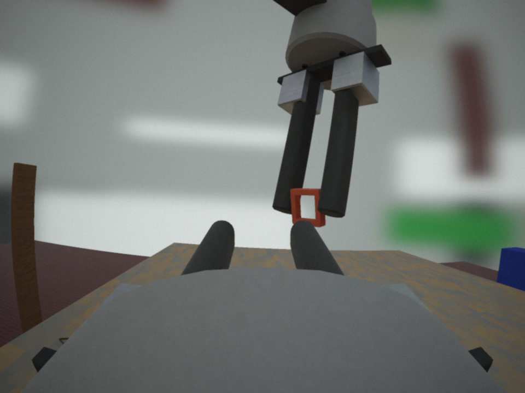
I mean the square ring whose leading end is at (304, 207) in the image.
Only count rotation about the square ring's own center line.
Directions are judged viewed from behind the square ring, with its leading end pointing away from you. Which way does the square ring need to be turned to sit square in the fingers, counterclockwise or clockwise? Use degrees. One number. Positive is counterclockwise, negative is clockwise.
-1
